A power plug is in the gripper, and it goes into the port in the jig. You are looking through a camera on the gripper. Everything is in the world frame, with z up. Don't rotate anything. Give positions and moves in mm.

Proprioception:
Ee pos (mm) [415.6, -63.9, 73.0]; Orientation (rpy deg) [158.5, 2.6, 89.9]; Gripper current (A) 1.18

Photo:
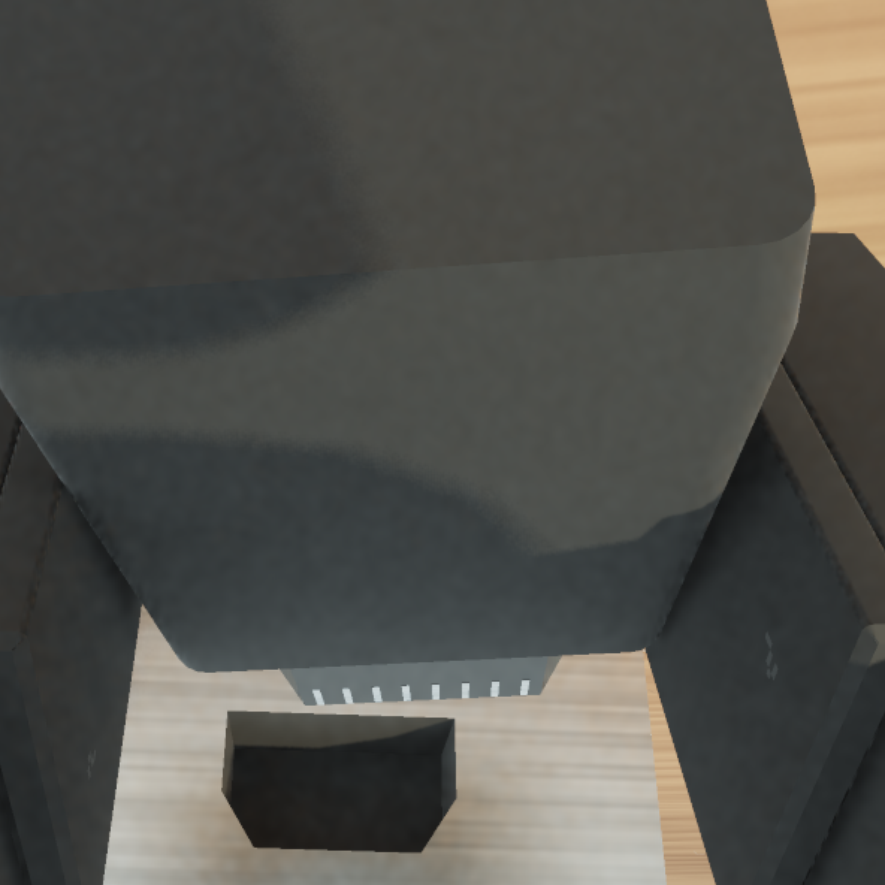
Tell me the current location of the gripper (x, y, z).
[415.6, -63.9, 73.0]
